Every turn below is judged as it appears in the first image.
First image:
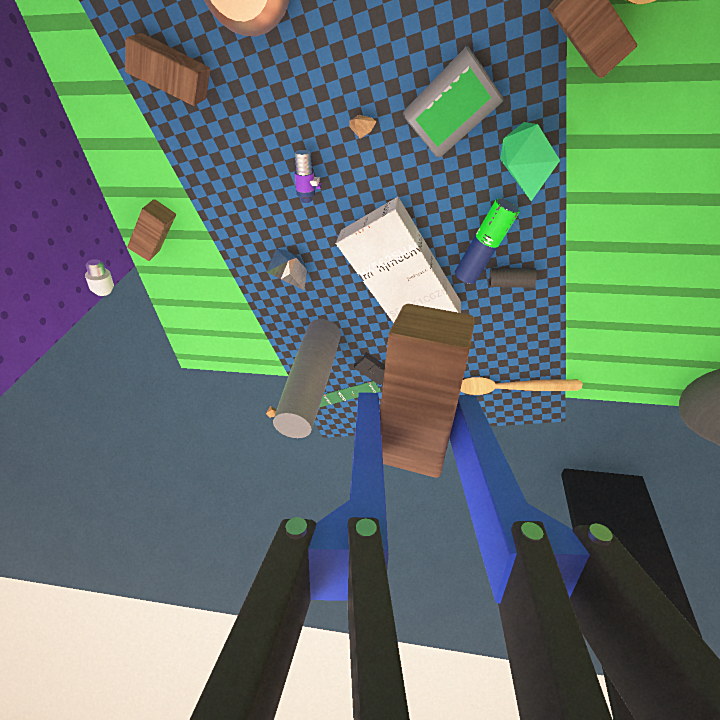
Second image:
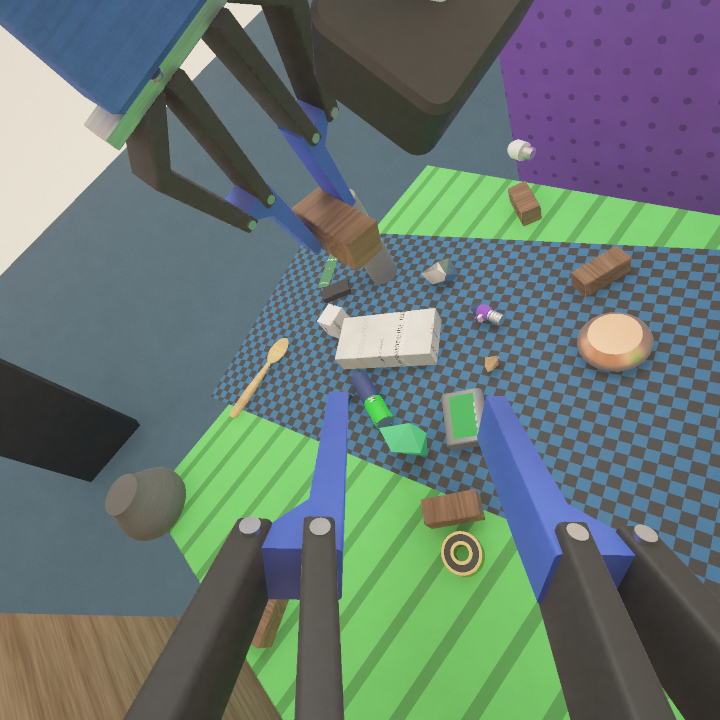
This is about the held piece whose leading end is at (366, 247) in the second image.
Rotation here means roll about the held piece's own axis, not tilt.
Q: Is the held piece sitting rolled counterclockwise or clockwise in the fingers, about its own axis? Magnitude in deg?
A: Clockwise, 17 deg
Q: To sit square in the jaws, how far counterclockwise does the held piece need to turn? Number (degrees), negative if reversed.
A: 17
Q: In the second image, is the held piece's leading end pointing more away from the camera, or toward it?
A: Toward
